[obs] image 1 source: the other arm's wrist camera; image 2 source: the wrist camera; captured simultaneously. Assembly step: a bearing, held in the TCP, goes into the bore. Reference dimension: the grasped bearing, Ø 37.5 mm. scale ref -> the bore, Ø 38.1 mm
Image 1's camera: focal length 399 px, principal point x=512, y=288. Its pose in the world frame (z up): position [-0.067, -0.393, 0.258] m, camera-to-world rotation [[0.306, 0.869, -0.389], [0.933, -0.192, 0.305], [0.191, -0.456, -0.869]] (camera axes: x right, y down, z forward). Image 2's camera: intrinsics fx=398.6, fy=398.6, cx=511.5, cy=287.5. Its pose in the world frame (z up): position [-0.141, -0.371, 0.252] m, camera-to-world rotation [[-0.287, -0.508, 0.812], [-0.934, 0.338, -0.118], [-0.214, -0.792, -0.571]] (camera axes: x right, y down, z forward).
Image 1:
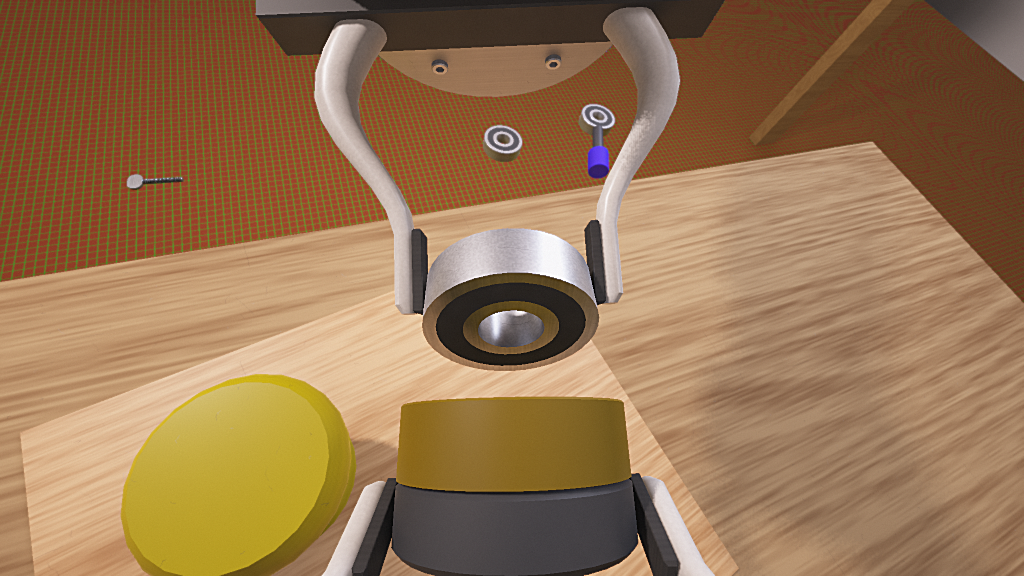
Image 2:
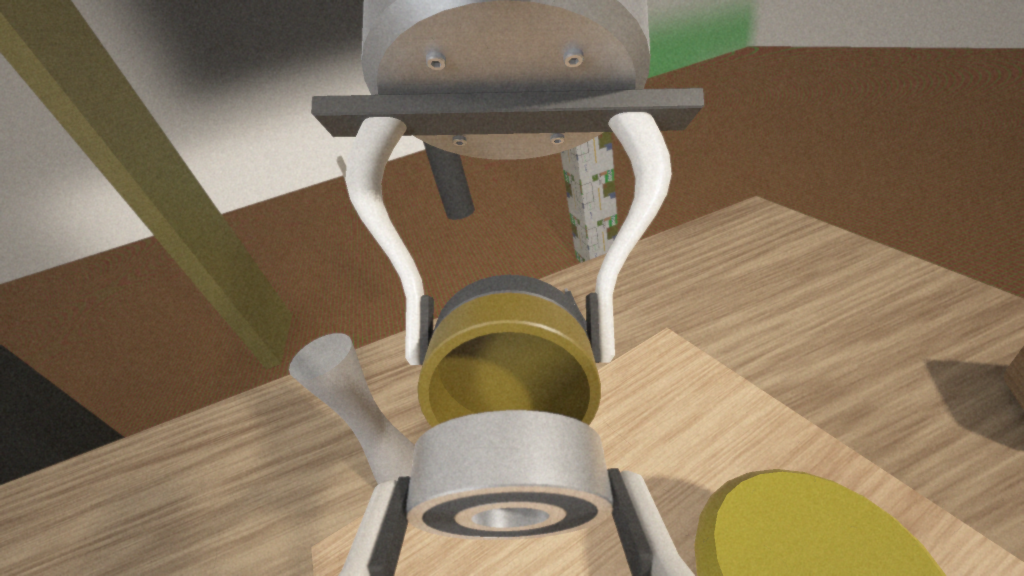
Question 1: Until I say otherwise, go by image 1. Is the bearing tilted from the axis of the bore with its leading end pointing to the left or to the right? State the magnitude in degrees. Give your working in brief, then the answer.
Leading end at x=511, y=330
10 mm back along its center line: x=509, y=293
If it were straight, that would be at x=510, y=286
The difference has a component of 1.5 px to the left
At about 4.42 px/mm, that's 1.5 / 4.42 = 0.3 mm
Its tail end leans asin(0.3 / 10) = 2° that way, so its leading end points to the right
=> 2 degrees right
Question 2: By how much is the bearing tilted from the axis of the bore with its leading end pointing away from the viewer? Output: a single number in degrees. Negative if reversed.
-20
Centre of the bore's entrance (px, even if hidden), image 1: x=512, y=404
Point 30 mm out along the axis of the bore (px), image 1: x=510, y=266
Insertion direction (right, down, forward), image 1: [0.02, 0.94, -0.33]
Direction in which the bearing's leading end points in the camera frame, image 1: [0.05, 0.78, -0.63]
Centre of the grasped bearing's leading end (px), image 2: x=508, y=452
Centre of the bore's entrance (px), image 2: x=509, y=399
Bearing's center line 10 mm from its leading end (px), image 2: x=510, y=507
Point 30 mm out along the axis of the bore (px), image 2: x=507, y=524
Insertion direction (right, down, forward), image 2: [0.00, -0.46, 0.89]
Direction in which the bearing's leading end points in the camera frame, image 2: [-0.04, -0.73, 0.68]
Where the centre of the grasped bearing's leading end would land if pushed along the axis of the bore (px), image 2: x=509, y=399
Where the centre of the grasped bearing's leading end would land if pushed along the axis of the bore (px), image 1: x=512, y=404
